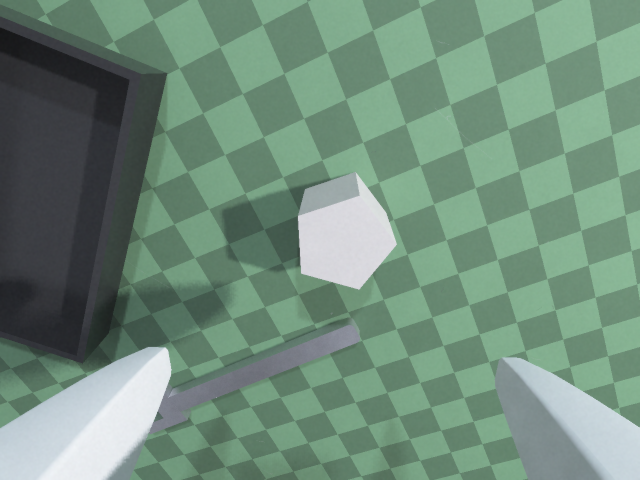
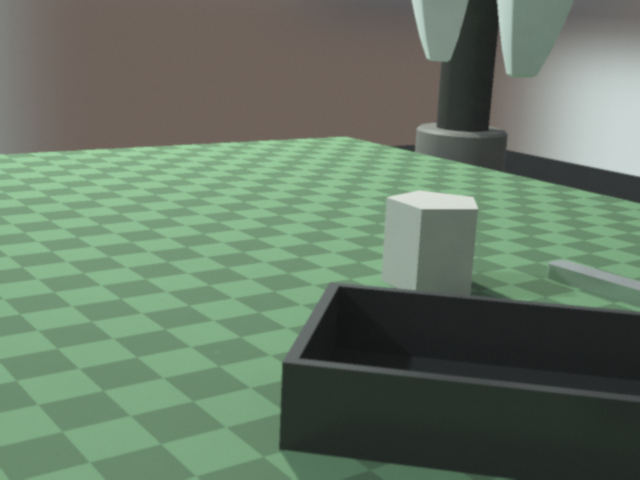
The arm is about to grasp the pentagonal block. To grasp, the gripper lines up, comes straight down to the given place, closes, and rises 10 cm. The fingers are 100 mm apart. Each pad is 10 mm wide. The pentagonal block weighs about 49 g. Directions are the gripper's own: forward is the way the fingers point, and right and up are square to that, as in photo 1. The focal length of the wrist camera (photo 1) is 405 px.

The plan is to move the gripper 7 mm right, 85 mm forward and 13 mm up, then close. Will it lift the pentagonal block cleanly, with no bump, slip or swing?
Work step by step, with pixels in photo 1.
Open fingertips: (245, 225) and (451, 228)
Their height above the table: 20 mm
Way in: clear.
The fingers overlap it by 22 mm from their tips.
Width at the pads: 42 mm
Once gripped, the pads press on it head-on.
Weight: about 49 g
Center of mass: (342, 227), 2 mm horizontally from the middle of where it's gripped
The pads can hold that.
Answer: Yes

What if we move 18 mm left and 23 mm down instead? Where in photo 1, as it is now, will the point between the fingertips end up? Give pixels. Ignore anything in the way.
(275, 419)

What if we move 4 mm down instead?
(330, 374)

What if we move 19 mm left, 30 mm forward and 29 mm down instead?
(283, 370)
